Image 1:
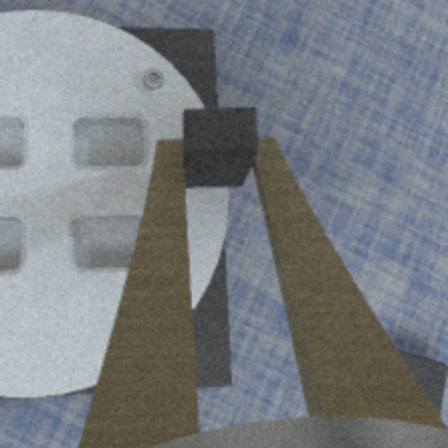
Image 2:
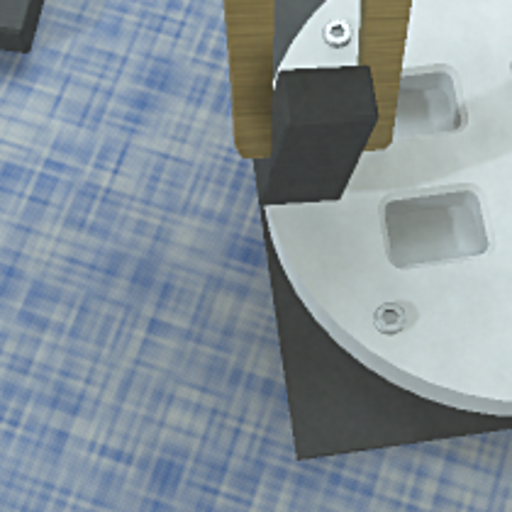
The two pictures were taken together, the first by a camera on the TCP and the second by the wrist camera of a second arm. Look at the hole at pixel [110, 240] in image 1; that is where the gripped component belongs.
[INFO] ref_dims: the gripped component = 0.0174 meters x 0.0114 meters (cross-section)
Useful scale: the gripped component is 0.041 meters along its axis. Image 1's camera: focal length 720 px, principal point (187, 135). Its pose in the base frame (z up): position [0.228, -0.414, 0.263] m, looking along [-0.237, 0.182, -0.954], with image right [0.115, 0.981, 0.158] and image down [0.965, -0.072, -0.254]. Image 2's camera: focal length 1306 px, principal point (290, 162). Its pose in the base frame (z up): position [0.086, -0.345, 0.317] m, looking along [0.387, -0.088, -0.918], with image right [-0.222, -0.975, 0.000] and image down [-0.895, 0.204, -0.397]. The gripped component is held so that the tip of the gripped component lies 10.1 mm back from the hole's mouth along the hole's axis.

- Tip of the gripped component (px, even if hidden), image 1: (212, 168)
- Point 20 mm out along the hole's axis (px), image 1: (114, 231)
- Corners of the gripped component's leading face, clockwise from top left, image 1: (184, 152), (238, 151), (240, 184), (185, 185)
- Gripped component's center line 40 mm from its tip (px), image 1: (220, 131)
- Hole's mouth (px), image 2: (411, 102)
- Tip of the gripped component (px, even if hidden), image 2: (296, 179)
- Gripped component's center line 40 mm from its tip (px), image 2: (328, 94)
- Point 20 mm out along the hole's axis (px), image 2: (419, 61)
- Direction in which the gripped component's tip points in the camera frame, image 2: [-0.14, 0.40, 0.91]
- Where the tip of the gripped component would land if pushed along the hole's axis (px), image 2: (296, 197)
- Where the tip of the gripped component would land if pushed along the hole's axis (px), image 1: (205, 175)
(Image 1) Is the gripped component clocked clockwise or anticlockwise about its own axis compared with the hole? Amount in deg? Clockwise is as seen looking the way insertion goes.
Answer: Clockwise, 1 degree
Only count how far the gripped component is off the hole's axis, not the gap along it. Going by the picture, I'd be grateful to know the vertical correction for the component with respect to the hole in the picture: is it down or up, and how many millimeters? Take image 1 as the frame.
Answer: Down, 20 mm
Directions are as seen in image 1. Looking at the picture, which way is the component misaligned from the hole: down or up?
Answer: Up
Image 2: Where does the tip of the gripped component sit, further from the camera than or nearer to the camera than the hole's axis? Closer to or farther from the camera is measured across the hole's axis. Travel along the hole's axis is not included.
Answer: Nearer
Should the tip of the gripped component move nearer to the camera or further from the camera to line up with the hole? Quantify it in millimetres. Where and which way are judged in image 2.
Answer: Further, 26 mm
